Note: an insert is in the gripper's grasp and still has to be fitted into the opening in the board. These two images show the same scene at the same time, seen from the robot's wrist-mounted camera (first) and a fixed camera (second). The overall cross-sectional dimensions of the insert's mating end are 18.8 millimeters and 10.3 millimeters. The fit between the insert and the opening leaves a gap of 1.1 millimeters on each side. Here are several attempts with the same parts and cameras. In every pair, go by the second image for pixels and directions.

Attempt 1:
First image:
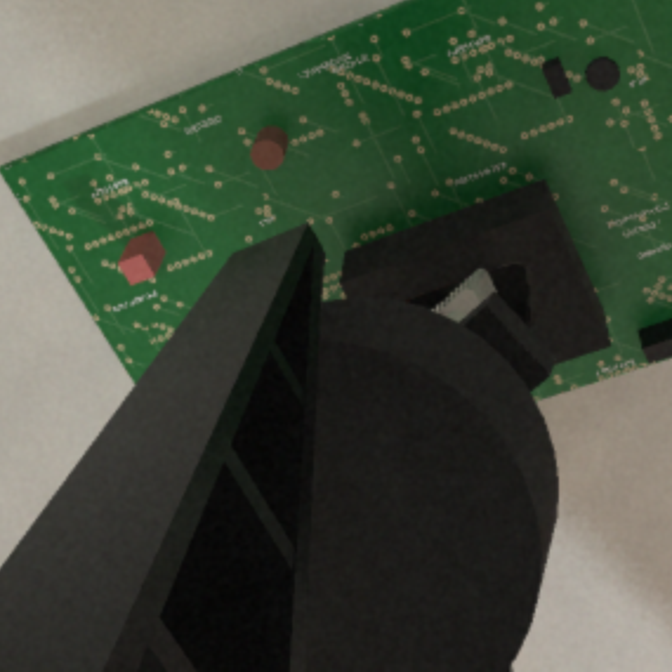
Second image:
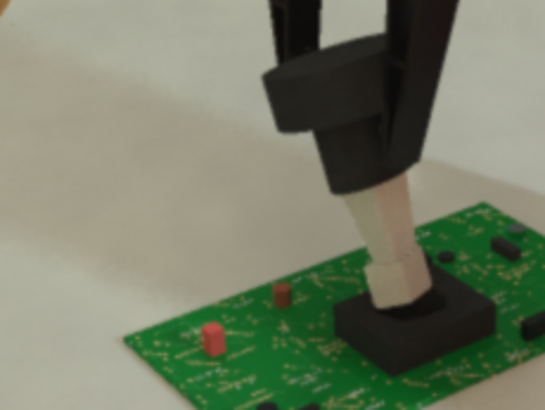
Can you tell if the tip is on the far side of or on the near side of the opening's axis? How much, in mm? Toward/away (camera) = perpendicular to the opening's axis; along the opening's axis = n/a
0.4 mm to the near side
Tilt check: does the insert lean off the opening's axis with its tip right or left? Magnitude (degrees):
15° right
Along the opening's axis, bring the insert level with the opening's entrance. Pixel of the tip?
(407, 304)

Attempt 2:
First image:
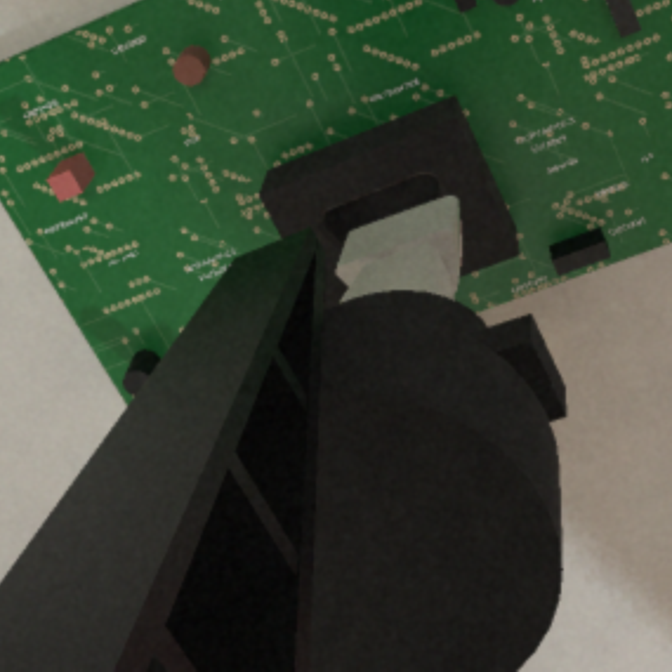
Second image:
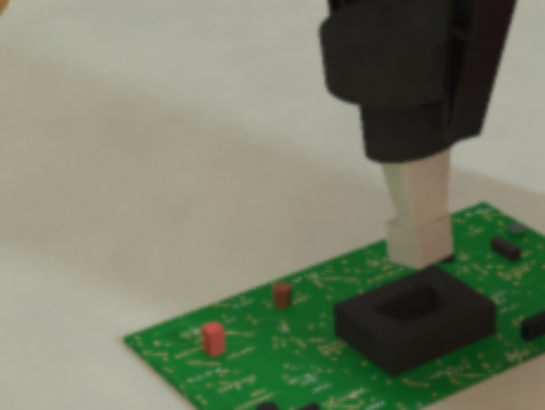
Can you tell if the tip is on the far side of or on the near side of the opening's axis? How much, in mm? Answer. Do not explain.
5.2 mm to the far side
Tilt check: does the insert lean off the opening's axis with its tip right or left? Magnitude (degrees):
4° right
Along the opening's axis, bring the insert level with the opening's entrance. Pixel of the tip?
(426, 293)

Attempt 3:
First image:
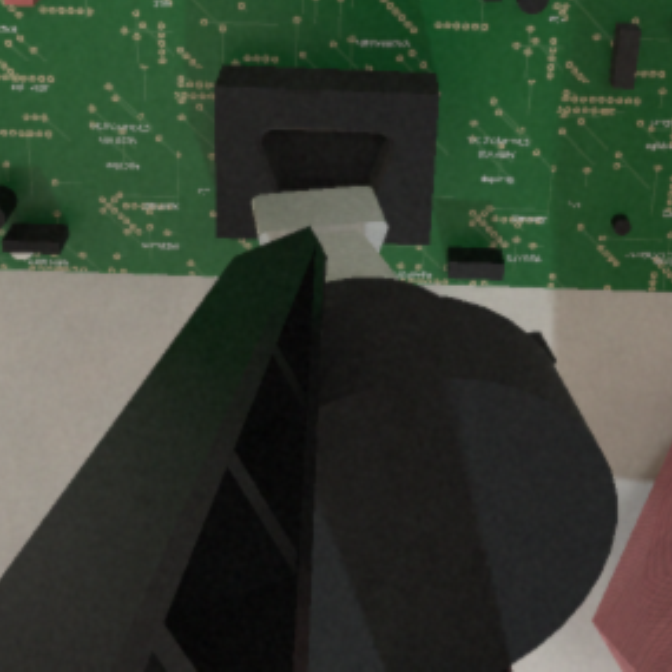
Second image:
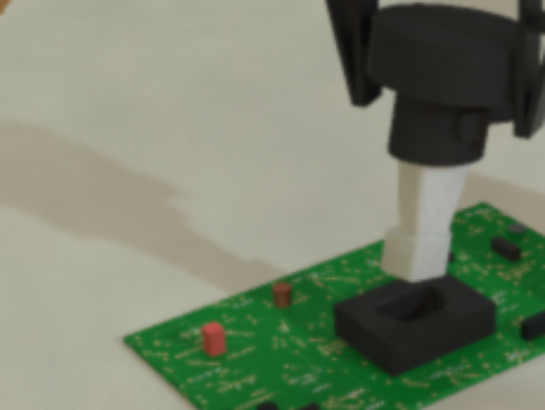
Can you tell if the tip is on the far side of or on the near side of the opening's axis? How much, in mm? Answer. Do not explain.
3.1 mm to the near side
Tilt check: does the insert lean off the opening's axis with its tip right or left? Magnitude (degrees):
9° left
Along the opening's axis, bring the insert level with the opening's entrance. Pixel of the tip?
(417, 309)

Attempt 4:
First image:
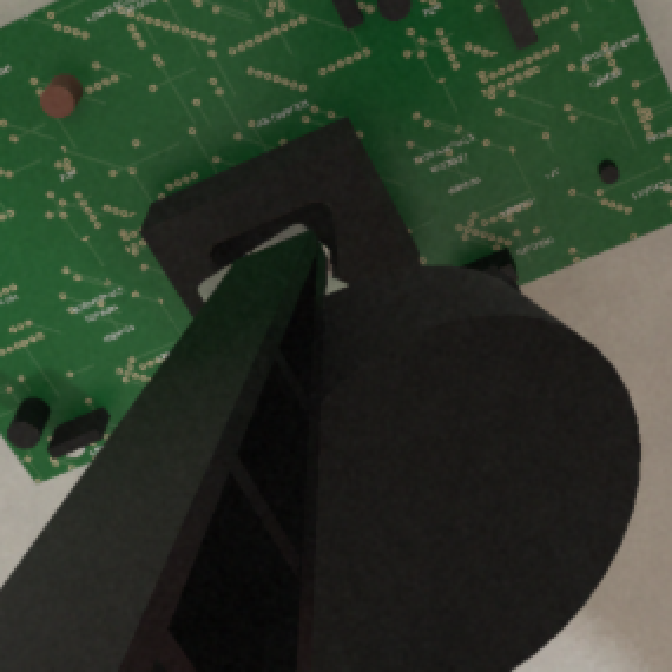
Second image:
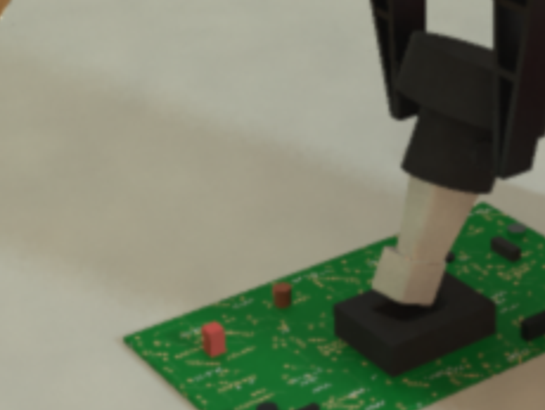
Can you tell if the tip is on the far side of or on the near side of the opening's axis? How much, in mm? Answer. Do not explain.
1.9 mm to the near side
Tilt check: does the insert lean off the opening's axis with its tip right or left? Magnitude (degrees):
20° left
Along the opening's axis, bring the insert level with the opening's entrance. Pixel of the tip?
(405, 307)

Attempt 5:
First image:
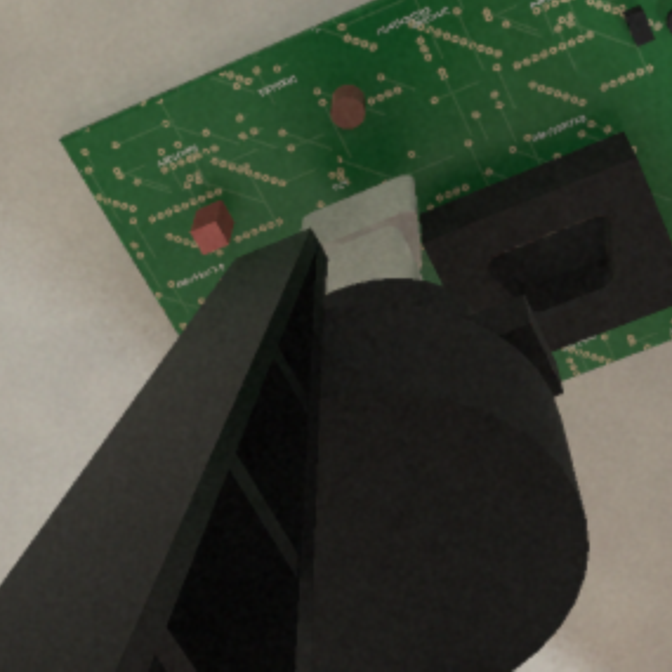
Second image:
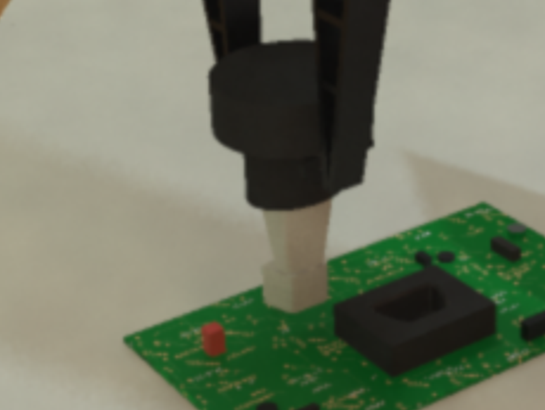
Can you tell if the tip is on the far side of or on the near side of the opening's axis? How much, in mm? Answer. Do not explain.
4.0 mm to the far side
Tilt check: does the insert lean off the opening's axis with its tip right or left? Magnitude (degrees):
1° left
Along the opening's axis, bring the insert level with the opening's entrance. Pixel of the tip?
(300, 300)

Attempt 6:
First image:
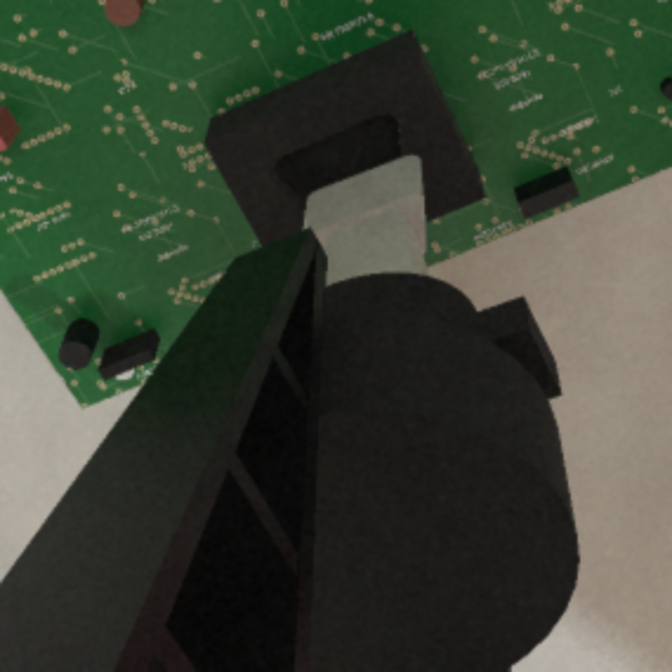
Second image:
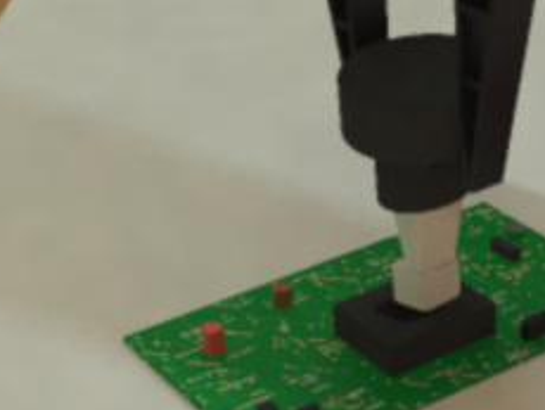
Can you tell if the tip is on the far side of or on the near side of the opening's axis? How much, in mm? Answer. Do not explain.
1.9 mm to the near side
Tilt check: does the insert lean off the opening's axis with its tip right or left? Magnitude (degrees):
2° right
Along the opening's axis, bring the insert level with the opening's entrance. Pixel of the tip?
(431, 307)
